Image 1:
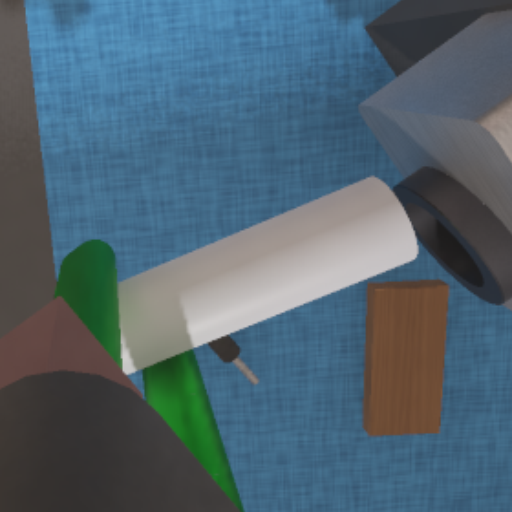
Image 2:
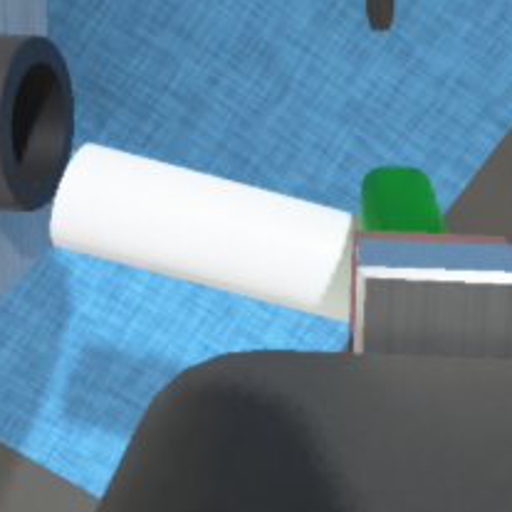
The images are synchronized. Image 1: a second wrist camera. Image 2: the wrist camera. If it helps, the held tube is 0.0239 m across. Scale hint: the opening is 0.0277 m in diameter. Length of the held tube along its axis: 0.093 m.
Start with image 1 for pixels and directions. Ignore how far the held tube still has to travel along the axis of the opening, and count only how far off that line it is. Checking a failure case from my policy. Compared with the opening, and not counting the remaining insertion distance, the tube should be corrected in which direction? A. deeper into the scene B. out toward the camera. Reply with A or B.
A
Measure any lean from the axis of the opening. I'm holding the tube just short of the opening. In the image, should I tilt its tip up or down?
Up
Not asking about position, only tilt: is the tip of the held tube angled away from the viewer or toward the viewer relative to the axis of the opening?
away
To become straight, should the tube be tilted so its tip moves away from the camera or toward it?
It should be tilted so its tip moves toward the camera.
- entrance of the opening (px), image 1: (443, 244)
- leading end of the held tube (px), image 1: (390, 218)
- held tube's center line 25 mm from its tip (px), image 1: (300, 255)
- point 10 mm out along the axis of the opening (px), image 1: (410, 265)
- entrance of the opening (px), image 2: (40, 123)
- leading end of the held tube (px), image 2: (74, 194)
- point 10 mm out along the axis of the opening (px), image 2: (85, 125)
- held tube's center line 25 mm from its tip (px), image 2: (182, 222)
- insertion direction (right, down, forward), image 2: [-1.00, -0.04, 0.01]
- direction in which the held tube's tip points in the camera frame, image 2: [-0.96, -0.27, -0.04]
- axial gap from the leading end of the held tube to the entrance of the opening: 7.6 mm
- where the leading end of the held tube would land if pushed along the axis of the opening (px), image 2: (41, 192)
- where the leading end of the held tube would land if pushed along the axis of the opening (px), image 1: (415, 200)
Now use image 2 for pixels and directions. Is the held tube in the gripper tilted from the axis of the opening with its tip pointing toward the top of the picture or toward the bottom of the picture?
up
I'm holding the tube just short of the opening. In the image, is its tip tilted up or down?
Up
